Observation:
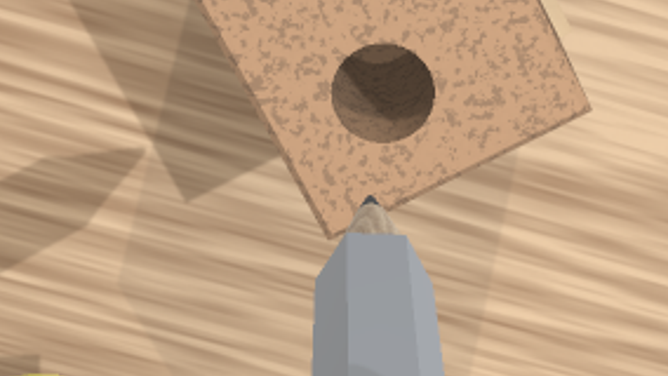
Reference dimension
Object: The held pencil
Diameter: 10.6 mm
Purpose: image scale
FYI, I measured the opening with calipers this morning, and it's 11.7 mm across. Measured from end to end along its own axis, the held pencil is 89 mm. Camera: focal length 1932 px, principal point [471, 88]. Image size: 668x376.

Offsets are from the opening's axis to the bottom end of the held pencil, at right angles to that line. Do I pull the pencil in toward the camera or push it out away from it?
Pull it in toward the camera, 5 mm.
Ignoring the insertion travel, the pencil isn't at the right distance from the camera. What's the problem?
It's too far from the camera.
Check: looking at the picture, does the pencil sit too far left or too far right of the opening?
Too far left
